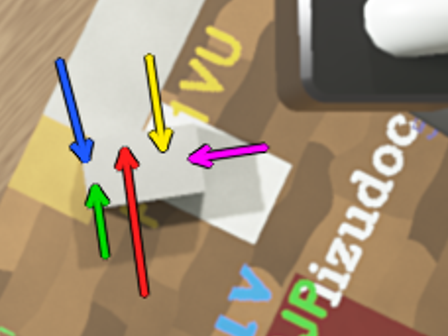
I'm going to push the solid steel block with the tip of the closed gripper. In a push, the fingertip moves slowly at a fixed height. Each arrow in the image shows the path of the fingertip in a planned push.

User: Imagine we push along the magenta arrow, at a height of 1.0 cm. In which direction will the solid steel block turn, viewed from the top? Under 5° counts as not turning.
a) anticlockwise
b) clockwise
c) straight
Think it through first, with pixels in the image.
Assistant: The push goes from (264, 147) to (192, 158).
In the image, it goes mostly left.
The center of mass is at (143, 165).
The push's line passes through the center of mass.
Pushing left, through the center of mass, slides it with almost no turn.
Answer: c
